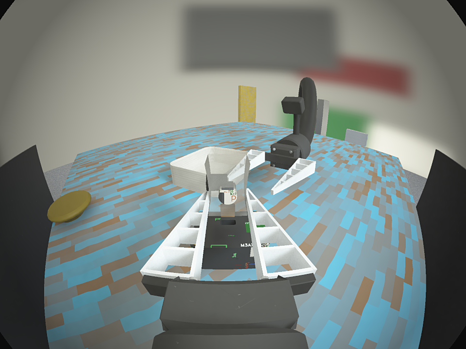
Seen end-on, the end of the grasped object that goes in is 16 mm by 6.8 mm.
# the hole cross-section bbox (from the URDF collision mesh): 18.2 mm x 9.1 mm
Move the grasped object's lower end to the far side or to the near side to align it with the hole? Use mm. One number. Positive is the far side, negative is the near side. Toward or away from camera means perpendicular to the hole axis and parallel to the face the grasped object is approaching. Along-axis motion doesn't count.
0.0
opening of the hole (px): [228, 222]
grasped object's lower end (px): [227, 215]
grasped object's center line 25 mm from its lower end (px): [227, 196]
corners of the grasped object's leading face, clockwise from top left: [221, 213], [234, 213], [234, 216], [221, 217]
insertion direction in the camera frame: [0.00, 0.91, 0.42]
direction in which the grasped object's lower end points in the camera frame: [0.00, 0.91, 0.42]
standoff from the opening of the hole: 10.7 mm
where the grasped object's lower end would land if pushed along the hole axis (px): [227, 222]
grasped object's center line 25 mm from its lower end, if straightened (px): [227, 196]
